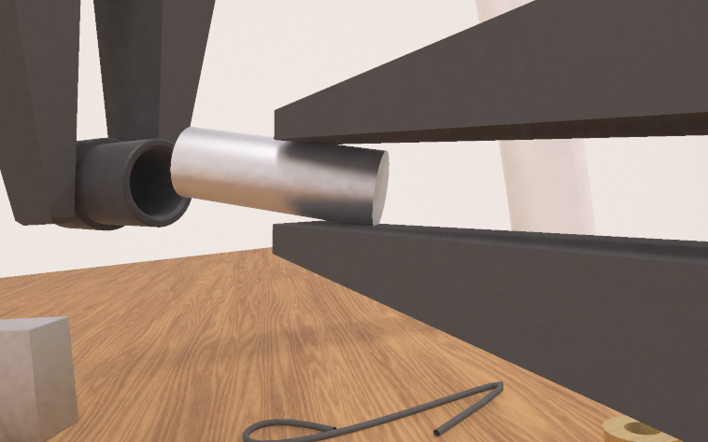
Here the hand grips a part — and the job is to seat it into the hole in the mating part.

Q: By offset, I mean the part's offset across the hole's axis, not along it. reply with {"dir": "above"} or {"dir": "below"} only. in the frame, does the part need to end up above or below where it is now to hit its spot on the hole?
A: {"dir": "below"}

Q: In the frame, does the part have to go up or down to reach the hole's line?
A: It has to go down in the frame.

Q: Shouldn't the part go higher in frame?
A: No

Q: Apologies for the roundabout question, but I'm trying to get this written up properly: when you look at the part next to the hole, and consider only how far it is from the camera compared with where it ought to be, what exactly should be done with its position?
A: Move it closer to the camera

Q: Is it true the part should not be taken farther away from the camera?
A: Yes

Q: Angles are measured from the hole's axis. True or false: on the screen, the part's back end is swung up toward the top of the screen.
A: False

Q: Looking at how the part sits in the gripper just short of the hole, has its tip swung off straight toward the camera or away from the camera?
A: Its tip has swung 23° toward the camera.

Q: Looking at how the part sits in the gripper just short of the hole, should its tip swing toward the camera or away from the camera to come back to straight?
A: Its tip should swing 23° away from the camera.

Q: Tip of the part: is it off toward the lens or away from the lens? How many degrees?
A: Toward the lens, 23°
